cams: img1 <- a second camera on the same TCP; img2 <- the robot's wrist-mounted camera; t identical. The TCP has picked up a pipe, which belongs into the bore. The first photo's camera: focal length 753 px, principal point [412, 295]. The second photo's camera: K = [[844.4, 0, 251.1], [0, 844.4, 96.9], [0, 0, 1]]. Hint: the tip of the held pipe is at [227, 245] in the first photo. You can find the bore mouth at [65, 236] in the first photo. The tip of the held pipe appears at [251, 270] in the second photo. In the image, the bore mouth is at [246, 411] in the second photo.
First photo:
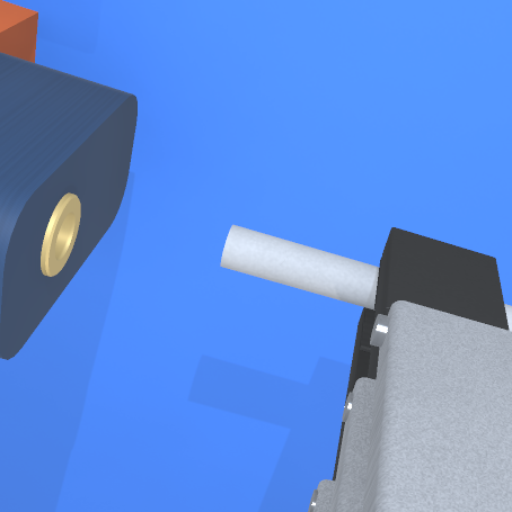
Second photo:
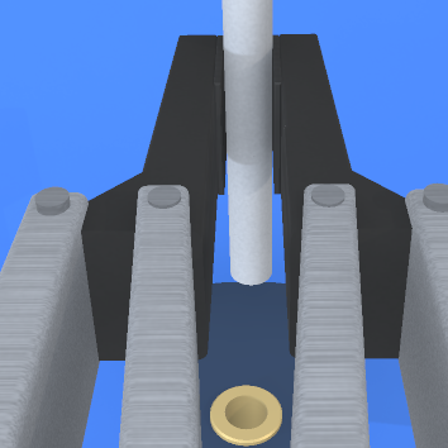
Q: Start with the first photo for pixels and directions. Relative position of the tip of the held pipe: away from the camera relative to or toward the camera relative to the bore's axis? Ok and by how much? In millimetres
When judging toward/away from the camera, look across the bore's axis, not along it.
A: Away, 12.7 mm
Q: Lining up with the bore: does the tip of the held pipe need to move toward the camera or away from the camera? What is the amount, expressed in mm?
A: Toward, 12.7 mm
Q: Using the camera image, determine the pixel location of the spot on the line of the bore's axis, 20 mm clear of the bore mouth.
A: [171, 266]
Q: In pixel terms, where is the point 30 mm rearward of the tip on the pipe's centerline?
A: [363, 284]
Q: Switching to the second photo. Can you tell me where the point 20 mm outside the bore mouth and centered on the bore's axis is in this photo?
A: [246, 344]
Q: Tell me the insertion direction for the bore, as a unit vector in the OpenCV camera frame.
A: [-0.01, 0.88, 0.47]
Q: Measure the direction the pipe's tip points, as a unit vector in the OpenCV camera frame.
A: [0.01, 0.87, 0.49]
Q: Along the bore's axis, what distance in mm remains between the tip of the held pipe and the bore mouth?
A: 28.0 mm
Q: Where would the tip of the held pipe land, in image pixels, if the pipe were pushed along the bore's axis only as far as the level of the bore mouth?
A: [250, 363]
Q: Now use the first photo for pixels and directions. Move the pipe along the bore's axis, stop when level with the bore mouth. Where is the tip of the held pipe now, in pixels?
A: [92, 206]
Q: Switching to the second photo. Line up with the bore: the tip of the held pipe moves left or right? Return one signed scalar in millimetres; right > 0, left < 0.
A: -0.9
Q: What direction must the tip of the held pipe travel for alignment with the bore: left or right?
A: Left
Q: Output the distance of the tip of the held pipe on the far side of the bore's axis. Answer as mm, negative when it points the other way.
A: 14.5
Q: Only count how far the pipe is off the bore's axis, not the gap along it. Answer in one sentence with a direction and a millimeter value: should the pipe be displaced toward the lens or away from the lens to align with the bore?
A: It should be displaced 14.5 mm toward the lens.
